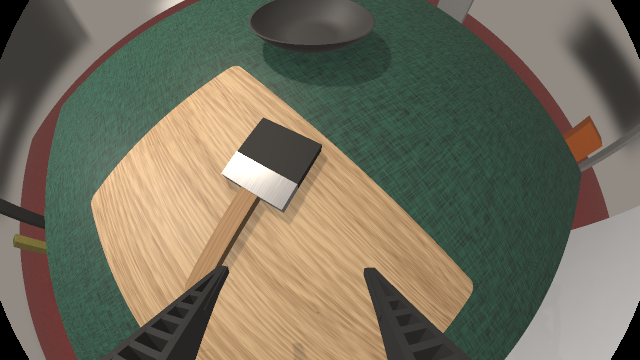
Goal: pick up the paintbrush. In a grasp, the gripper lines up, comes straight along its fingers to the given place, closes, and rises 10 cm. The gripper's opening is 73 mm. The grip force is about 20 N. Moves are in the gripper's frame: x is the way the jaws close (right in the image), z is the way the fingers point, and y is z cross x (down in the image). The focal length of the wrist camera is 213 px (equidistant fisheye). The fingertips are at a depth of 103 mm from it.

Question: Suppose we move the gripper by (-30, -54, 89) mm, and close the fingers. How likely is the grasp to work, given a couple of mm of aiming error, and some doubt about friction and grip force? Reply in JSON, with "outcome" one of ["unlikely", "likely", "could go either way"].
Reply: {"outcome": "unlikely"}

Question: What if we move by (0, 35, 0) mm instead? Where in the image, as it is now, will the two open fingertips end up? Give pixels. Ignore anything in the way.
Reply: (241, 310) and (357, 312)

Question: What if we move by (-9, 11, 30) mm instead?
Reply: (234, 254) and (340, 256)

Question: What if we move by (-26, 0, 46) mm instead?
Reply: (217, 228) and (313, 231)

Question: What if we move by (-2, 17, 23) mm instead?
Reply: (242, 268) and (351, 269)
